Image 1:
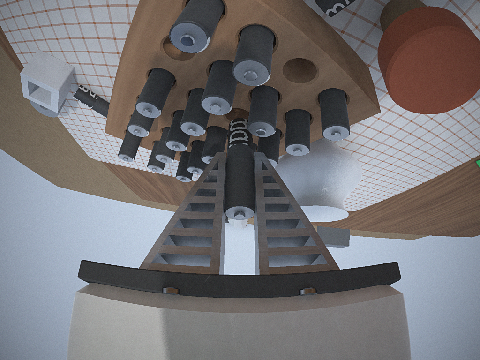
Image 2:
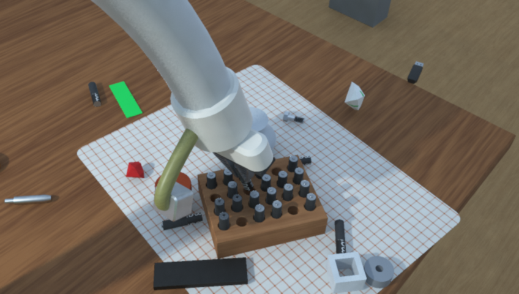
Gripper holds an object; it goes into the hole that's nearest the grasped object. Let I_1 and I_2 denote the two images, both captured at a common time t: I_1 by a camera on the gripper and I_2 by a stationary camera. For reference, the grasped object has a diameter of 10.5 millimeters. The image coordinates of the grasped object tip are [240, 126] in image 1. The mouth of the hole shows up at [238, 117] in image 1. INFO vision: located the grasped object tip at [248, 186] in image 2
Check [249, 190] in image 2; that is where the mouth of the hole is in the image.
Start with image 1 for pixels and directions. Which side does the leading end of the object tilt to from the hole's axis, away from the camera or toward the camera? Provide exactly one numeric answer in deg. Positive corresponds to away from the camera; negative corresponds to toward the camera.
+16

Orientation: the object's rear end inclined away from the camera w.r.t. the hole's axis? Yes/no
No

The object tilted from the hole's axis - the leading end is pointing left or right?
Left

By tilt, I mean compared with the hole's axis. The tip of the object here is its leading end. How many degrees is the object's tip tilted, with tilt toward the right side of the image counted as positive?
-6°

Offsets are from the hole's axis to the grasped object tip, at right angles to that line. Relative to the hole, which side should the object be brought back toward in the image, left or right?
Left

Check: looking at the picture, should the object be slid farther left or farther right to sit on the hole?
Farther left
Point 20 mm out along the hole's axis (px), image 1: [231, 155]
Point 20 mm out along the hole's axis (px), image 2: [249, 178]
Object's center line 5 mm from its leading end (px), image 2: [247, 184]
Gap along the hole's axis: 4 mm
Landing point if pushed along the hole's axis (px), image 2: [248, 189]
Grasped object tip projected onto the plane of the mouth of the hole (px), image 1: [241, 119]
